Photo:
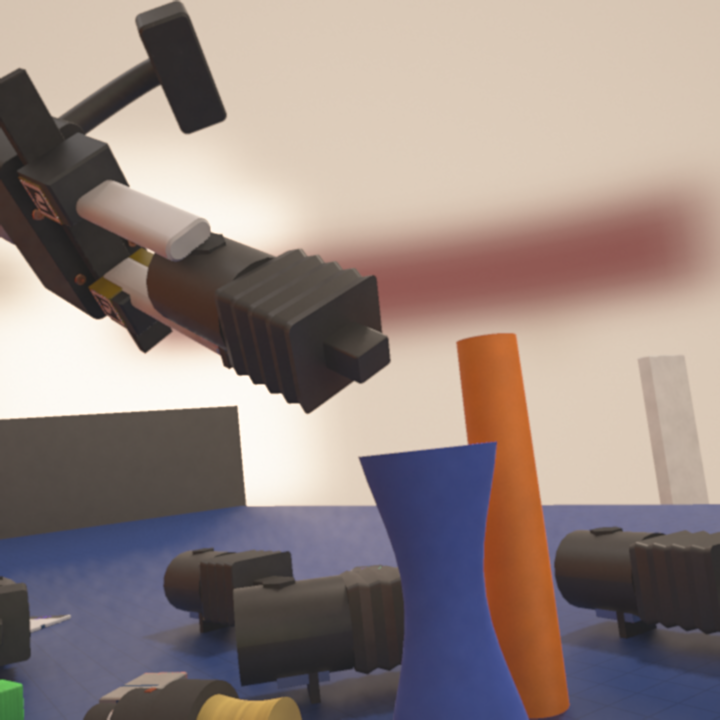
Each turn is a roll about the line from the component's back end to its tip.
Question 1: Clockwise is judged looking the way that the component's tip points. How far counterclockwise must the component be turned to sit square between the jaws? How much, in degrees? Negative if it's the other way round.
-11.8
